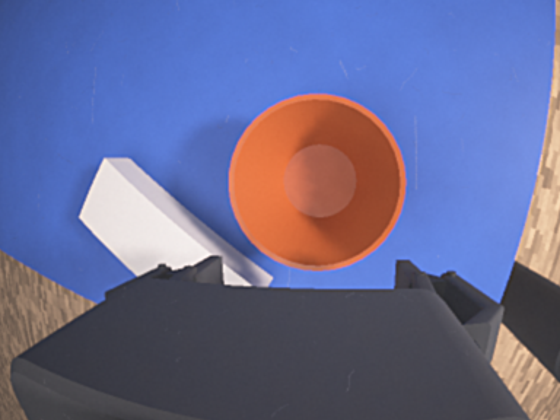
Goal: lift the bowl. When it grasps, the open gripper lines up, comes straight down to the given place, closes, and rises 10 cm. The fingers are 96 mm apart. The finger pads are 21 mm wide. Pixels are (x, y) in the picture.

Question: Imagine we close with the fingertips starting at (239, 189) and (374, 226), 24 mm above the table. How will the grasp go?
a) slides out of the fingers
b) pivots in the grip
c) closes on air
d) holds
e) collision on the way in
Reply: e
